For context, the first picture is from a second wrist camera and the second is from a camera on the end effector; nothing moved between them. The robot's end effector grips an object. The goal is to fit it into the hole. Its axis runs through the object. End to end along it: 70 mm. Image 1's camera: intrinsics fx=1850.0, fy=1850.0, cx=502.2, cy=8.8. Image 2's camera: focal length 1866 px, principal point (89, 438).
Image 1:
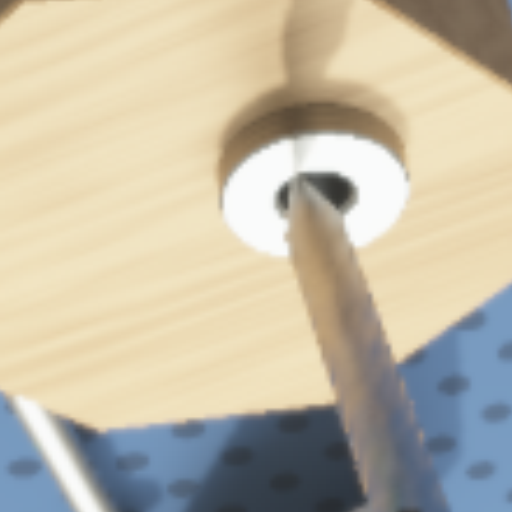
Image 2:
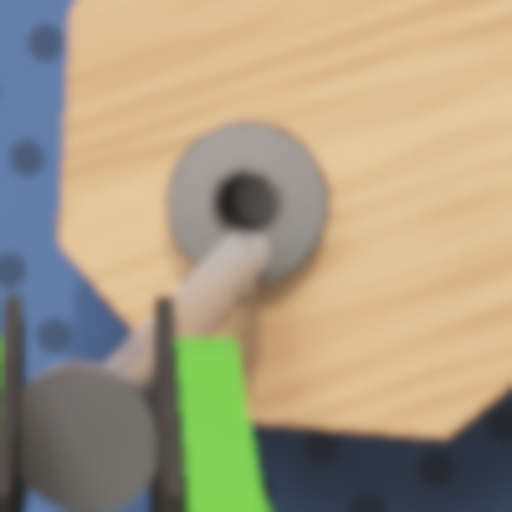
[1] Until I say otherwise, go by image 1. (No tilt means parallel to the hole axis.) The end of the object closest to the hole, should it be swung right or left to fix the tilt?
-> It should be swung right.

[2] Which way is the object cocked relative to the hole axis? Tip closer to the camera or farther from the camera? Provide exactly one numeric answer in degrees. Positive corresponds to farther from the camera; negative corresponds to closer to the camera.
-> 10

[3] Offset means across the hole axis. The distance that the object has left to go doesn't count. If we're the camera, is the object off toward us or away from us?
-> toward us

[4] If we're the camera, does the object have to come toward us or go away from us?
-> away from us

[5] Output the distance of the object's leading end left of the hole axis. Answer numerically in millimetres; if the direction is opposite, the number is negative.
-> 2
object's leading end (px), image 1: (296, 176)
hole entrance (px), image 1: (316, 198)
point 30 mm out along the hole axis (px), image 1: (350, 456)
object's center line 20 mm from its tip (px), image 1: (341, 310)
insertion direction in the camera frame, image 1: [-0.17, -0.68, 0.71]
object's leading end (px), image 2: (259, 238)
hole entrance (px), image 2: (246, 204)
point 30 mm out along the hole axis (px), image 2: (220, 217)
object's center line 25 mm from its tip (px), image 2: (209, 295)
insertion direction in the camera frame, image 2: [0.17, -0.16, 0.97]
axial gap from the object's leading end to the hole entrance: 0 mm
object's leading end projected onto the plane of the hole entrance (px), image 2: (260, 238)
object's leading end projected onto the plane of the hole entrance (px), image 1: (295, 174)

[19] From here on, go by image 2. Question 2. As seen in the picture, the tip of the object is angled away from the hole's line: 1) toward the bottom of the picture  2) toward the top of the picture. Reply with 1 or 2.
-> 2

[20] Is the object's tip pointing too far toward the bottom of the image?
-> No
